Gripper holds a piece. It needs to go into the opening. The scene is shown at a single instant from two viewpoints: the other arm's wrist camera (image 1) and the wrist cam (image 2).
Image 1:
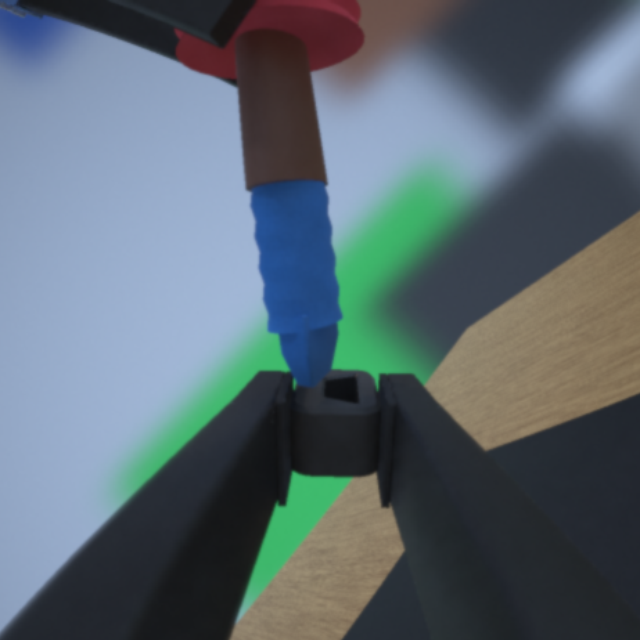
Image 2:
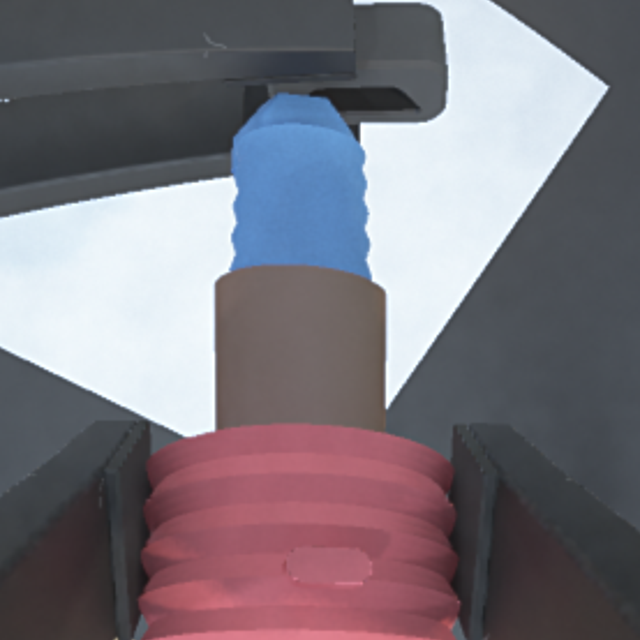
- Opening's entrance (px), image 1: (341, 386)
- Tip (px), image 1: (313, 378)
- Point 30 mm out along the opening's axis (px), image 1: (344, 261)
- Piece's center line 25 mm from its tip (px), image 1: (298, 265)
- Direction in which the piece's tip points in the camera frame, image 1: [0.11, 0.94, 0.32]
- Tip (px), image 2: (300, 104)
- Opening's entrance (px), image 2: (356, 101)
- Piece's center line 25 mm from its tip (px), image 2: (301, 208)
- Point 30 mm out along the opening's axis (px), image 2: (360, 235)
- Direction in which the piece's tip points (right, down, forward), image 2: [0.01, -0.95, 0.31]
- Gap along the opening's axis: 5 mm
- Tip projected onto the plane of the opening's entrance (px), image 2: (301, 84)
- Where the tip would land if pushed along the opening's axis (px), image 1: (313, 399)
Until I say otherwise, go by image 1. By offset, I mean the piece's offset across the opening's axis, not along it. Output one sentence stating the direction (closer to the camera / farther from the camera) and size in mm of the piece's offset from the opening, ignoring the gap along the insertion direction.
The piece is 10 mm closer to the camera.
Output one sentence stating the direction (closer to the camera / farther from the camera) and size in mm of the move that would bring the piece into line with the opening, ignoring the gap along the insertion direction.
Move it 10 mm farther from the camera.
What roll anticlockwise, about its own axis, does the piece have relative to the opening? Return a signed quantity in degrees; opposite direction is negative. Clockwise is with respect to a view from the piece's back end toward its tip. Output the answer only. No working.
-14
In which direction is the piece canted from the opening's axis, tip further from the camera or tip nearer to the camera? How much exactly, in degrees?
1° nearer
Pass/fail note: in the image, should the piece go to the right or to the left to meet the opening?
To the right
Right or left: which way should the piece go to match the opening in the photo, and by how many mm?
Right, 6 mm
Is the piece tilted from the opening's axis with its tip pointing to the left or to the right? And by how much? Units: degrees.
8° right
